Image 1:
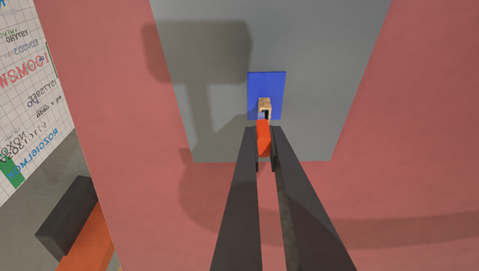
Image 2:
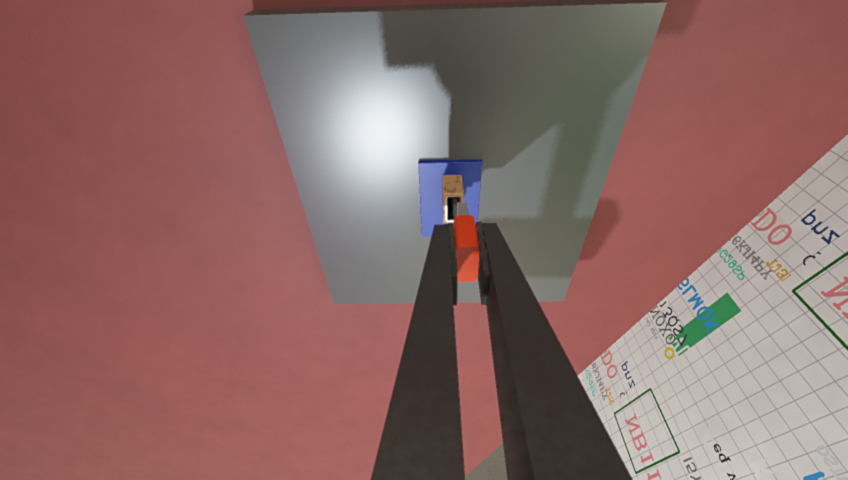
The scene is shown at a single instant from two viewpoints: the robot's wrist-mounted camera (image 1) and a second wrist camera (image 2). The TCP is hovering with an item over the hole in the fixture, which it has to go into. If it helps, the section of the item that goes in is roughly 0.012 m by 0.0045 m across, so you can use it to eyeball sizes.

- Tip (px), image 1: (260, 118)
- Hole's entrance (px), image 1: (265, 116)
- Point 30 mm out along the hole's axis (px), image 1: (268, 145)
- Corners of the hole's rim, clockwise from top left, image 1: (262, 109), (269, 109), (268, 123), (261, 123)
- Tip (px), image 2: (461, 213)
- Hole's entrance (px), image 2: (453, 209)
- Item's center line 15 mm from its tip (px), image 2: (464, 237)
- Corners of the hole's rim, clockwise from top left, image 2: (447, 197), (459, 196), (458, 220), (446, 220)
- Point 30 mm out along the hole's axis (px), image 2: (457, 259)
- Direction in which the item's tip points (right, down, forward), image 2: [0.00, -0.66, 0.75]
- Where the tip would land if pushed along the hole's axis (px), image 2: (461, 209)
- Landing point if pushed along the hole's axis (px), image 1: (260, 116)
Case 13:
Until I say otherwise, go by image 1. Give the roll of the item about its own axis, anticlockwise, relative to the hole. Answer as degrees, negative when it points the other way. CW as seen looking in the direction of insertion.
0.8
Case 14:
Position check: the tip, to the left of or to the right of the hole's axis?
Left
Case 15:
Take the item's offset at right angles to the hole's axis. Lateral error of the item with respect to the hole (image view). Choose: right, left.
Left
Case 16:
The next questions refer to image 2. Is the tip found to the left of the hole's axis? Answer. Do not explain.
No
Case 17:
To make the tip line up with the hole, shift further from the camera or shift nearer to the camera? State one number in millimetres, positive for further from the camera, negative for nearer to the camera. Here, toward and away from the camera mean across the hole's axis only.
-0.7
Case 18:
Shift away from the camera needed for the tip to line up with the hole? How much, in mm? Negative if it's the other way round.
-0.7
